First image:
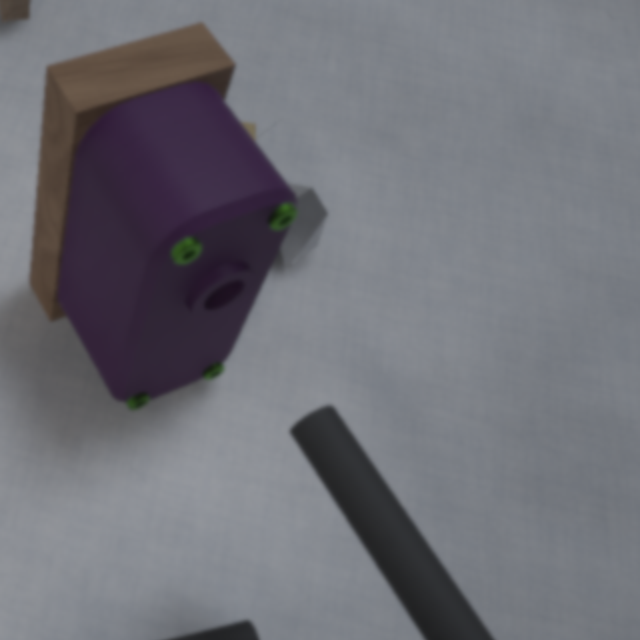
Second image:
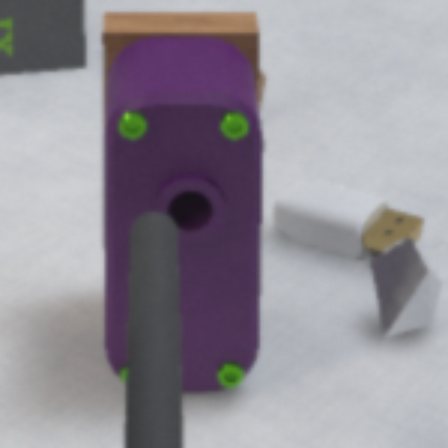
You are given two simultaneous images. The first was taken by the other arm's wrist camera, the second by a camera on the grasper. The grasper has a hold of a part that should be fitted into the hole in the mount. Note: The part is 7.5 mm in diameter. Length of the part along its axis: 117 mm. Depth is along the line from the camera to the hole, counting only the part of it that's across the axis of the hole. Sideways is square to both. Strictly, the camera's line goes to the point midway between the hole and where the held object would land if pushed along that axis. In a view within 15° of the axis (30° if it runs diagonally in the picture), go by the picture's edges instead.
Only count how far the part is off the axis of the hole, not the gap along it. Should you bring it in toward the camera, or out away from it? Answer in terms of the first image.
Out away from it
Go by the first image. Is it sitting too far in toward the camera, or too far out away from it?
Too far in toward the camera
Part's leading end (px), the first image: (311, 419)
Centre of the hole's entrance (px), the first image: (224, 295)
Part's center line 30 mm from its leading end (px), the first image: (436, 605)
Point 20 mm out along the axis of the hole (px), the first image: (285, 387)
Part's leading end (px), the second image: (153, 233)
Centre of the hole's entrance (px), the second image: (190, 210)
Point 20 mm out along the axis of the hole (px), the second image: (193, 269)
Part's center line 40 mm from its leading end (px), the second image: (153, 384)
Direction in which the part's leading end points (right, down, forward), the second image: [0.00, -0.26, 0.96]
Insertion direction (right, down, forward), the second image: [0.00, -0.26, 0.96]
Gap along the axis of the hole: 30.6 mm
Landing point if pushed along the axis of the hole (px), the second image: (153, 146)
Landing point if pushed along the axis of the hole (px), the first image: (207, 264)
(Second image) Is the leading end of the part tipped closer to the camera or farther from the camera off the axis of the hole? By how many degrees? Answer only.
0°
